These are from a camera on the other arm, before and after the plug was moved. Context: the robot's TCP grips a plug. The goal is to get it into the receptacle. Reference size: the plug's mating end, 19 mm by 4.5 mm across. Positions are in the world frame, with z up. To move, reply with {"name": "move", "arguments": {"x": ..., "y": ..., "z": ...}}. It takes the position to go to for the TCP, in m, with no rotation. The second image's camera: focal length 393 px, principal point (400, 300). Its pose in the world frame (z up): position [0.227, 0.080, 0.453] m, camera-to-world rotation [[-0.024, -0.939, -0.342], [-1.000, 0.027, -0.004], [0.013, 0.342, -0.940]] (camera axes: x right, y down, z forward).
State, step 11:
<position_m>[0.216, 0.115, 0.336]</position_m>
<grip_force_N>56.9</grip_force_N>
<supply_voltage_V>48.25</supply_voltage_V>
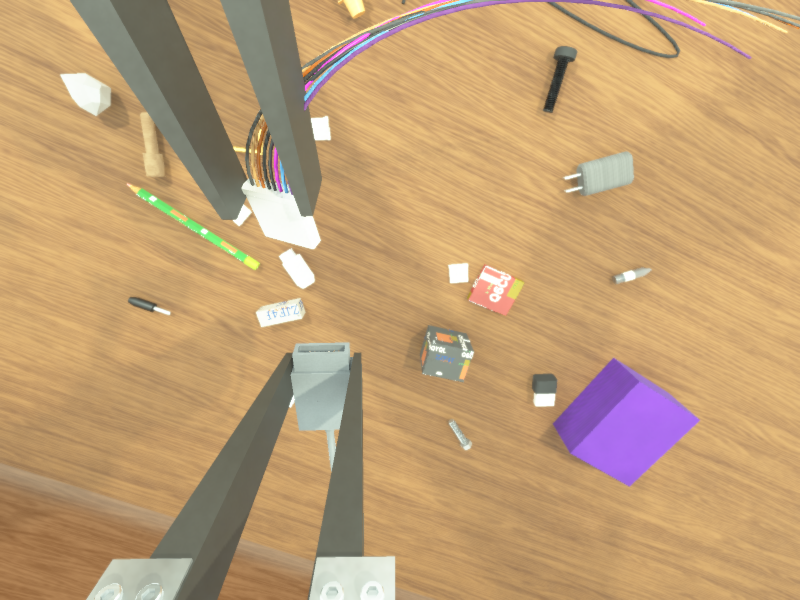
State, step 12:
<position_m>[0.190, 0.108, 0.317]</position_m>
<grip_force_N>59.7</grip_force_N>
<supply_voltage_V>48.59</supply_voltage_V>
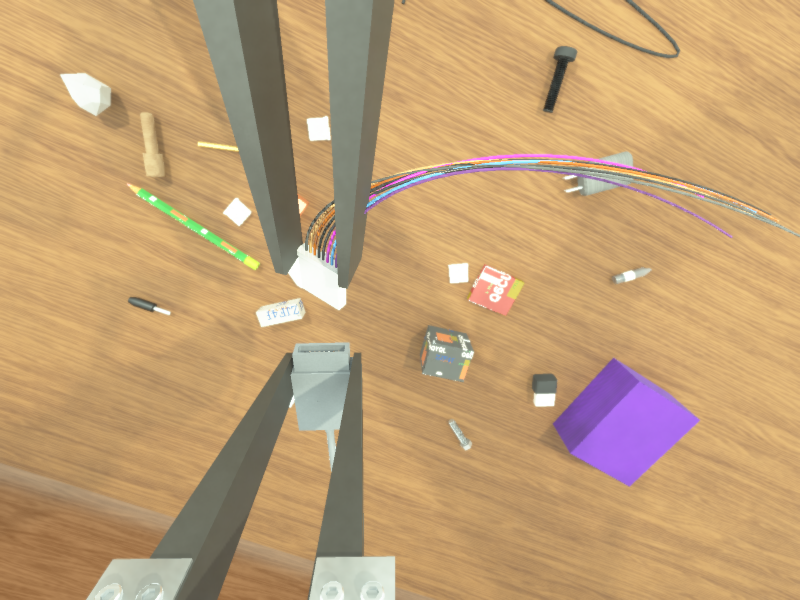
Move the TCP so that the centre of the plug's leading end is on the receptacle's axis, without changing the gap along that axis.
{"name": "move", "arguments": {"x": 0.190, "y": 0.111, "z": 0.318}}
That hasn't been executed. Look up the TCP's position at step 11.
[0.216, 0.115, 0.336]
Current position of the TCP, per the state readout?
[0.190, 0.108, 0.317]
